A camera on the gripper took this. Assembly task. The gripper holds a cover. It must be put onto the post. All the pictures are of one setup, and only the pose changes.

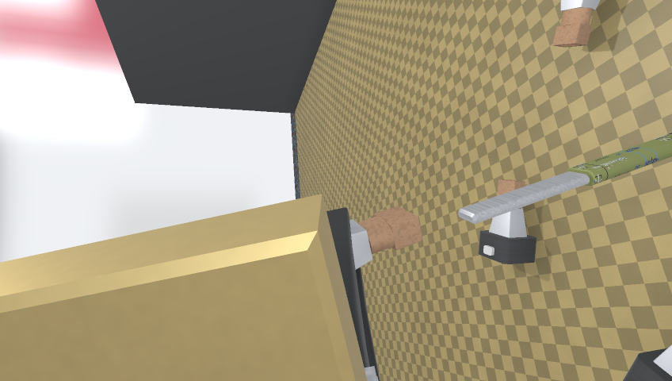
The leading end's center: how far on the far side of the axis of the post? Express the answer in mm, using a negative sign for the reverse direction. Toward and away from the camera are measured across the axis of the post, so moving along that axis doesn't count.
-3.5
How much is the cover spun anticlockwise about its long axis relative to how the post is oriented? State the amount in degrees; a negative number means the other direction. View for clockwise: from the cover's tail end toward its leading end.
0
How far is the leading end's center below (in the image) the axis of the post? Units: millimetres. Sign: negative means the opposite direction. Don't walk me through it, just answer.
-5.5
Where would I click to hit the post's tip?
(465, 216)
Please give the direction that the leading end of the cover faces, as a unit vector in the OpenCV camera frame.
[0.93, -0.28, 0.23]
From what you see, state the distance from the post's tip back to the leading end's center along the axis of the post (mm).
27.2 mm

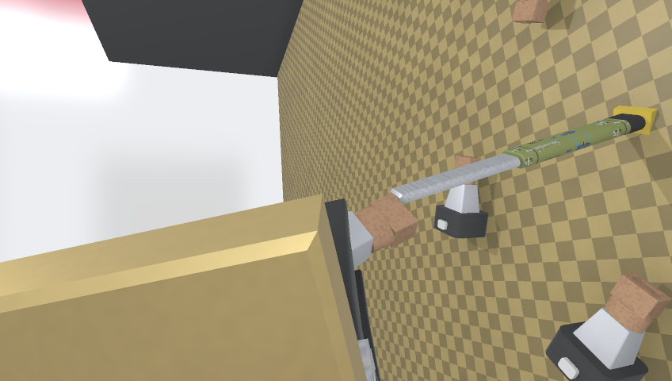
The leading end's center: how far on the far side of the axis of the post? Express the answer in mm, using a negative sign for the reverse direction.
-7.3
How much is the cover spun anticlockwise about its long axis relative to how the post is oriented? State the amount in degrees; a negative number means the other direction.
-26
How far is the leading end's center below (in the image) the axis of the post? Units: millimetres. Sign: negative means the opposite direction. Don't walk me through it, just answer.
8.5
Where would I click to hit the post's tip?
(394, 197)
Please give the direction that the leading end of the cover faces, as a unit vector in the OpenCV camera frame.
[0.87, -0.34, 0.37]
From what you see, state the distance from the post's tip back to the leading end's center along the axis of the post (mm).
1.8 mm

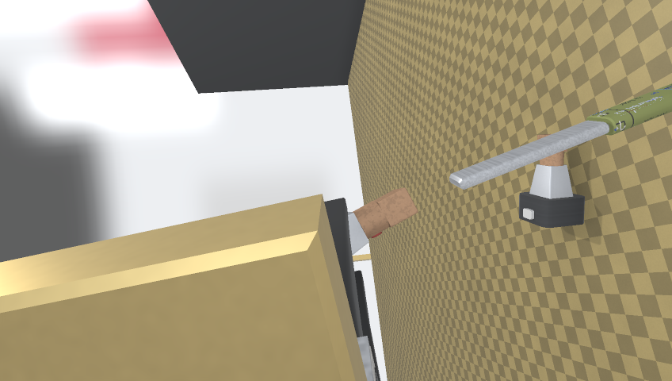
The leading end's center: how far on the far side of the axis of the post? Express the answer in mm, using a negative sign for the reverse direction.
-1.7
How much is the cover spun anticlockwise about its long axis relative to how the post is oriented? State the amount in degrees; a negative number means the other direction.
17
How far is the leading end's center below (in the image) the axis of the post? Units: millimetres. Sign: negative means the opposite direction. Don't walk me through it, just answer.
-0.7
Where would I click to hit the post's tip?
(454, 182)
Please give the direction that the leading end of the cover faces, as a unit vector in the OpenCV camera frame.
[0.88, -0.47, 0.08]
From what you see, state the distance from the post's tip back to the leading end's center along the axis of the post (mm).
21.8 mm

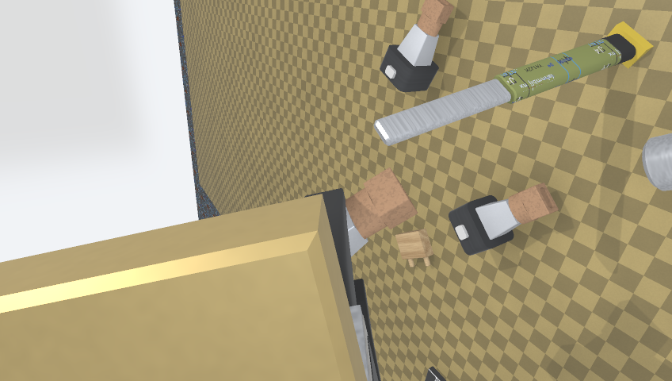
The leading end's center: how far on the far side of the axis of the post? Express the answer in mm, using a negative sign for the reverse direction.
-10.8
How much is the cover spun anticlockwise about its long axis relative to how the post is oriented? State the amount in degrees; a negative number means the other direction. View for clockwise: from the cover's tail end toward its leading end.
21
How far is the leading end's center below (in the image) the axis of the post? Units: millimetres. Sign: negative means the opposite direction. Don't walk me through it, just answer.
24.0
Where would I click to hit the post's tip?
(379, 133)
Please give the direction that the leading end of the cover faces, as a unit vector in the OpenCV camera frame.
[0.84, -0.52, -0.17]
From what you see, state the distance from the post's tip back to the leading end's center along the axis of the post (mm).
3.9 mm

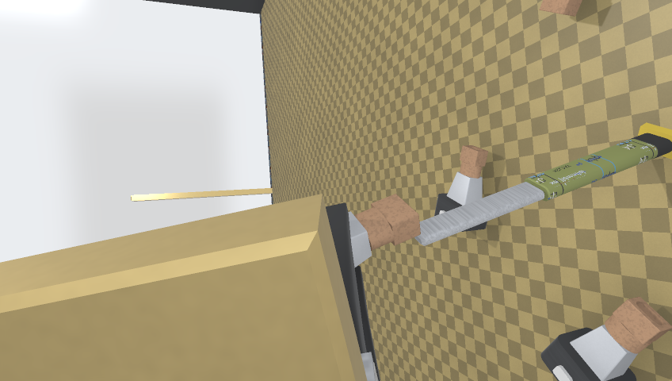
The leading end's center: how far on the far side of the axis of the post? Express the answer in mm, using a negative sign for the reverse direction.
-7.3
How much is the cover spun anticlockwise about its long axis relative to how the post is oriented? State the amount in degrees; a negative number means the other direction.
0
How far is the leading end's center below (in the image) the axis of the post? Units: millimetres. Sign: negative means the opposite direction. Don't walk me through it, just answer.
-10.1
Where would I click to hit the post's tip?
(415, 236)
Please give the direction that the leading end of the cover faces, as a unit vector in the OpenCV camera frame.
[0.91, -0.35, 0.22]
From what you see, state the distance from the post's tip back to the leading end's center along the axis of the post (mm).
2.0 mm

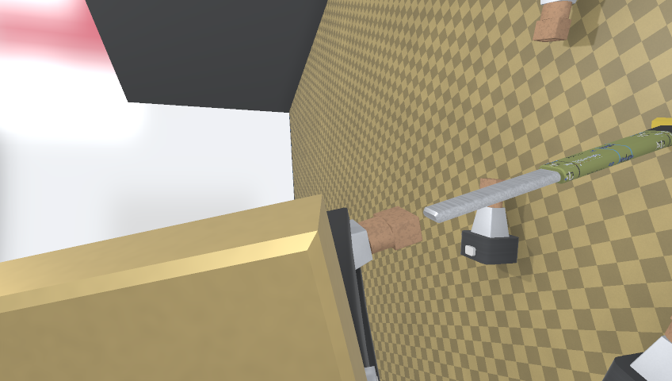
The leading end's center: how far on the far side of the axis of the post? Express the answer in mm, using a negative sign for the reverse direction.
0.0
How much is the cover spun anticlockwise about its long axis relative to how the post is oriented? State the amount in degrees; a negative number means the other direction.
0
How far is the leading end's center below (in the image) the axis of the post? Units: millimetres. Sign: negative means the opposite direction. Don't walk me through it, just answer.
0.0
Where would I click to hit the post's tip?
(429, 215)
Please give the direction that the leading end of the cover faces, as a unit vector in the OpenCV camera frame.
[0.93, -0.28, 0.23]
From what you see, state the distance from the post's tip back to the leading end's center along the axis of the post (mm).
9.5 mm

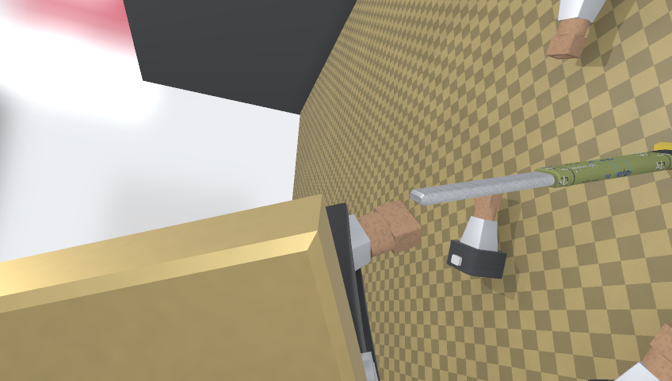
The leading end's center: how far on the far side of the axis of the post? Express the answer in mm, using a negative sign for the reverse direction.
3.6
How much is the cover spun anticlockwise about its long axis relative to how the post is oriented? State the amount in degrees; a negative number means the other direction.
-26
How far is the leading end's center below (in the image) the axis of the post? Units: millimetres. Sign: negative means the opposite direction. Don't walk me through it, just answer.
9.4
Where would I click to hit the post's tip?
(415, 197)
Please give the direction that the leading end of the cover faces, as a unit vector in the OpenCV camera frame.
[0.93, -0.28, 0.23]
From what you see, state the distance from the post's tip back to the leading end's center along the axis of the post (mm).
2.8 mm
